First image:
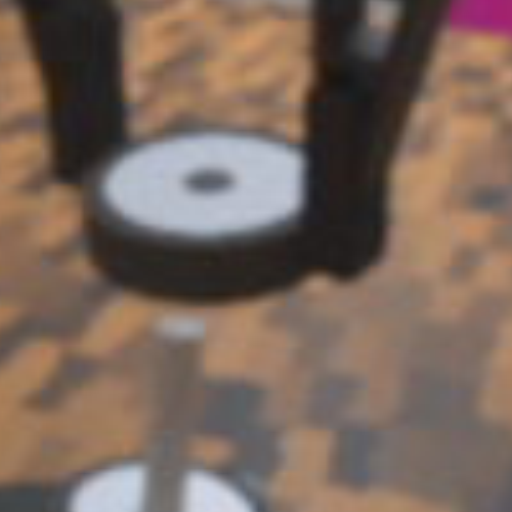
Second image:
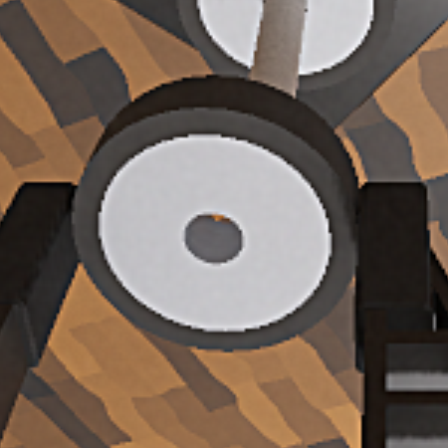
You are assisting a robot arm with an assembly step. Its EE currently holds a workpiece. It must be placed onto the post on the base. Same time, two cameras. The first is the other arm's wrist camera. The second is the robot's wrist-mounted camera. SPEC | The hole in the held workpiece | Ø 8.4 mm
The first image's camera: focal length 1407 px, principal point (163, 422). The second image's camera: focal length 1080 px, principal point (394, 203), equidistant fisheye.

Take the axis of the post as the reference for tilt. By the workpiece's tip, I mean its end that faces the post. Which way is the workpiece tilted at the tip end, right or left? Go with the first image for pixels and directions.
Right
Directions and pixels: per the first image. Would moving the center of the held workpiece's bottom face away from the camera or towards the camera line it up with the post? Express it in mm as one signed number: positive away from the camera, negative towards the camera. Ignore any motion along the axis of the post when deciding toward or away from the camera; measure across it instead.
3.1
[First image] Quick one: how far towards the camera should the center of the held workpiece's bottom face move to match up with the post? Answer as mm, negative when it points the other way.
-3.1
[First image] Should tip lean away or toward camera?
toward
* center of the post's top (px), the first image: (181, 327)
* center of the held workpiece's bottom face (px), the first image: (211, 242)
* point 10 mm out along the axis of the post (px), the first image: (187, 271)
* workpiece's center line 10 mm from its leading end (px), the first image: (209, 186)
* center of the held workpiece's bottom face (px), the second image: (223, 197)
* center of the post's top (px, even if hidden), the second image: (265, 129)
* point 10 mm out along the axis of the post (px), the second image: (259, 171)
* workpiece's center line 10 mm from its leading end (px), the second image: (214, 235)
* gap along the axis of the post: 16.5 mm
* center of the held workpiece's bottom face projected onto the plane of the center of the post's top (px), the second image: (236, 126)
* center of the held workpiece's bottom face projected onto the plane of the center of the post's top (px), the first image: (200, 337)
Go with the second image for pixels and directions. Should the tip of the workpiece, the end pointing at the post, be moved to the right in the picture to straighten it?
No
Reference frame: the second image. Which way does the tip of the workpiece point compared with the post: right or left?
Right
